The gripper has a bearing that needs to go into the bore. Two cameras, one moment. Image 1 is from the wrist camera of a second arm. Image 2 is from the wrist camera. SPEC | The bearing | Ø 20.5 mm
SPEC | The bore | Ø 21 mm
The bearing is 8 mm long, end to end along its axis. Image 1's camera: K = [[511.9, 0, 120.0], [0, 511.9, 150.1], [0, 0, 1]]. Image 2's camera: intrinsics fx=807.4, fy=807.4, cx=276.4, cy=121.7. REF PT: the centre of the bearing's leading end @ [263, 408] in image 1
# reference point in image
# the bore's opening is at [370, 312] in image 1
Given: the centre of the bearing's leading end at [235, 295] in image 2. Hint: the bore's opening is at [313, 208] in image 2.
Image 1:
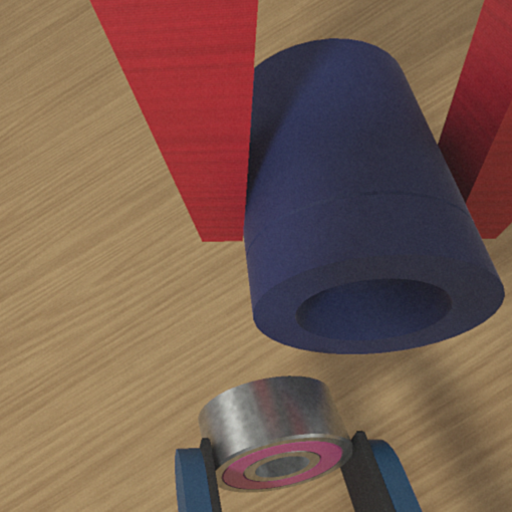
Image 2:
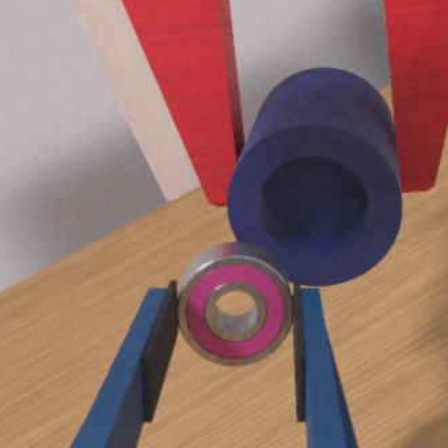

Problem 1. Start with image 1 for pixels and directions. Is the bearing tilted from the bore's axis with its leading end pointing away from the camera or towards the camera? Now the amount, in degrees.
5° away
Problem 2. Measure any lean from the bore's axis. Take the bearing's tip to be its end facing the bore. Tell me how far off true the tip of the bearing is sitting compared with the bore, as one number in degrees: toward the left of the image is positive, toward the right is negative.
12°
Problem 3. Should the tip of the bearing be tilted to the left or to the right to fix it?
The tip should be tilted to the right.
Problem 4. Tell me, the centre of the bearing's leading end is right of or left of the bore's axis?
left
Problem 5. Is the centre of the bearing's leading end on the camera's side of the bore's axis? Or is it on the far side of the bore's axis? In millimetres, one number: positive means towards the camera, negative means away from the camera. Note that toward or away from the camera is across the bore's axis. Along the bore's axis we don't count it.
-8
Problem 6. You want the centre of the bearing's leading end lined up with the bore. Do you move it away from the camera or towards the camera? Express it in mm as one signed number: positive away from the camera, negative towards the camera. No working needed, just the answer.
-8
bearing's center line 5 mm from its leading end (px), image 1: [274, 444]
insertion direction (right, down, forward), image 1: [0.06, -0.75, 0.66]
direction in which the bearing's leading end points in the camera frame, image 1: [-0.11, -0.64, 0.76]
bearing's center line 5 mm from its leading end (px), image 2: [235, 305]
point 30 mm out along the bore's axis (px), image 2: [302, 288]
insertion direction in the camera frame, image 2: [0.10, -0.31, 0.95]
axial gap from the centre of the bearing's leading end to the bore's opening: 10 mm
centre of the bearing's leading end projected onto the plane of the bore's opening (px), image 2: [243, 268]
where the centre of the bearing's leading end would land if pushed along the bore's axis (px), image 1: [256, 342]
